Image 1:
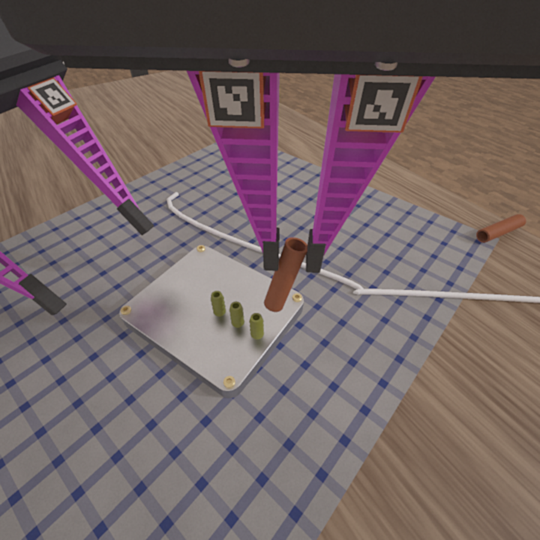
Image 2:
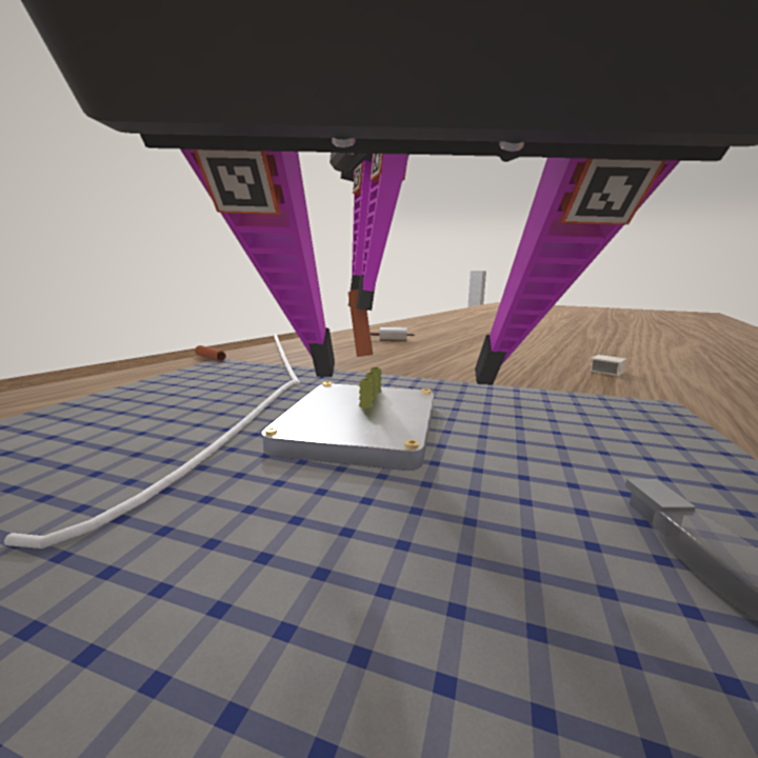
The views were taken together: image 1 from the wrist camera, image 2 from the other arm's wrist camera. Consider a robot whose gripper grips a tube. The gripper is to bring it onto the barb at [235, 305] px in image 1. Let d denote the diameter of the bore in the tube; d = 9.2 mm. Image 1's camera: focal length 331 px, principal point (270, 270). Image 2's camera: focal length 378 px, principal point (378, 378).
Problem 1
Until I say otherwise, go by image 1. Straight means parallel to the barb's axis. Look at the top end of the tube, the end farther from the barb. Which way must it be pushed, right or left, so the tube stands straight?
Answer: Left
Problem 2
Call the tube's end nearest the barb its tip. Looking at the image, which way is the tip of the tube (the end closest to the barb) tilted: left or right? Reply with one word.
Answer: left
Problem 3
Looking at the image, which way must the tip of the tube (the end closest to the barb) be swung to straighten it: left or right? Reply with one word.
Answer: right
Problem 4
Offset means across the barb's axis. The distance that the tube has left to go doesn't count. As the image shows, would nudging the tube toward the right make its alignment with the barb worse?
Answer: Yes
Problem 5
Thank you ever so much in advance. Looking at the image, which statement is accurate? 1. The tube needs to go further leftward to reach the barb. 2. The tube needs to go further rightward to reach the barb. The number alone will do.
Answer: 1
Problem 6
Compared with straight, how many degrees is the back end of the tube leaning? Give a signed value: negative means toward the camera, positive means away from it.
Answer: +2°
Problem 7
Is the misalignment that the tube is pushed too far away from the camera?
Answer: No
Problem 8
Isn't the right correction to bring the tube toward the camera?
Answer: No
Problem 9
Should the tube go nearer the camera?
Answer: No
